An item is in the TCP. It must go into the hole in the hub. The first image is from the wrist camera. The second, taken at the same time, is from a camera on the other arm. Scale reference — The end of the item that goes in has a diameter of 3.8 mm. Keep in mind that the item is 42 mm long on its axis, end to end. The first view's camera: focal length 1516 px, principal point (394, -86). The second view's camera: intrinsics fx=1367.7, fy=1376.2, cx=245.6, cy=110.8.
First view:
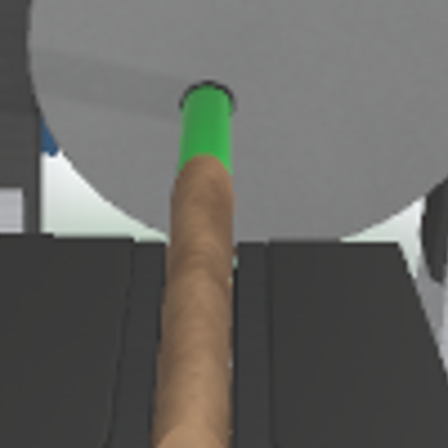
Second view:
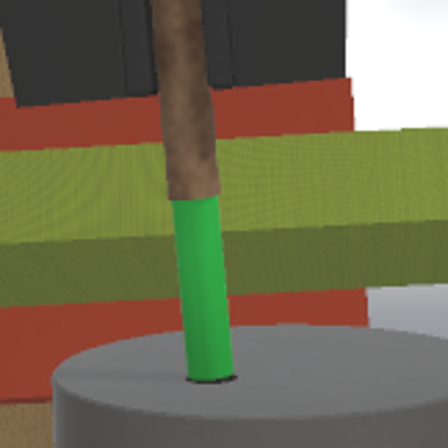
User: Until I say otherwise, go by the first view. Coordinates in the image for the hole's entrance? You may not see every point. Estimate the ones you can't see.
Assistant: (207, 105)
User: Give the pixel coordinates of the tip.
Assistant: (207, 108)
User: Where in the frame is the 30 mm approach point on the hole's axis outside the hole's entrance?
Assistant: (231, 341)
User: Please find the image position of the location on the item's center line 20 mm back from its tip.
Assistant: (200, 251)
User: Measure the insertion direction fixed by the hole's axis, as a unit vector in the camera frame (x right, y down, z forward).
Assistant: [-0.16, -0.35, 0.92]
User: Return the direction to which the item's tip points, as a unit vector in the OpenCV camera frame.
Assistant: [-0.09, -0.35, 0.93]
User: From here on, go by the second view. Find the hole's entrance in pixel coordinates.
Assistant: (211, 378)
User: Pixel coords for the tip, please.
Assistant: (210, 374)
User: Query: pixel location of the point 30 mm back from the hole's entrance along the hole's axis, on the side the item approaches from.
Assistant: (203, 6)
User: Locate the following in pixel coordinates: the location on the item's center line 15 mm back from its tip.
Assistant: (194, 190)
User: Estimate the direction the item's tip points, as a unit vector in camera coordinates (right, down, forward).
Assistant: [0.09, 1.00, 0.02]
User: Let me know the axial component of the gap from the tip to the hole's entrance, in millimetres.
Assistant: 0.3
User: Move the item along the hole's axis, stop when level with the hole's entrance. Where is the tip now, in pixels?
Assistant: (211, 378)
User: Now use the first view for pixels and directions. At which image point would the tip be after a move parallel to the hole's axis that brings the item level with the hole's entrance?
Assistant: (207, 106)
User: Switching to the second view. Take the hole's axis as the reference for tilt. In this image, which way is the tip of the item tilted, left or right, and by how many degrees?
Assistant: Right, 4 degrees
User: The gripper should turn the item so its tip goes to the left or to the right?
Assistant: So the tip goes to the left.
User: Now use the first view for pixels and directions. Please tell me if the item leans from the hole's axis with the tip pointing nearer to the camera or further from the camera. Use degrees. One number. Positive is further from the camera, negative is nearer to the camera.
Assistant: 0
